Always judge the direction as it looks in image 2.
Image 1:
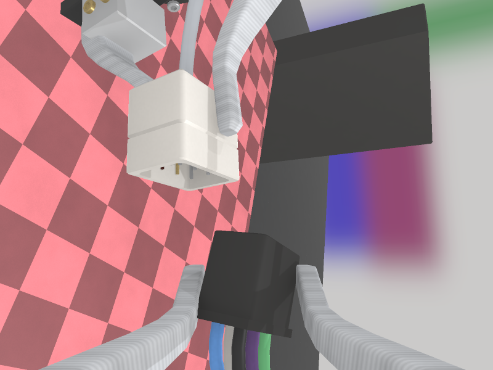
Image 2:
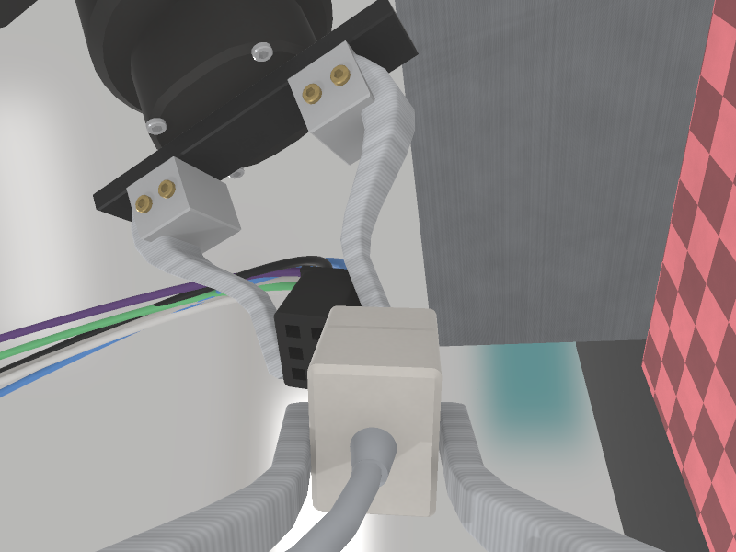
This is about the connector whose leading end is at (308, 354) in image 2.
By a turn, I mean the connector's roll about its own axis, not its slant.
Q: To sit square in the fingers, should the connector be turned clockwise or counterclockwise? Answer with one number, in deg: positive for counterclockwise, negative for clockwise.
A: 30
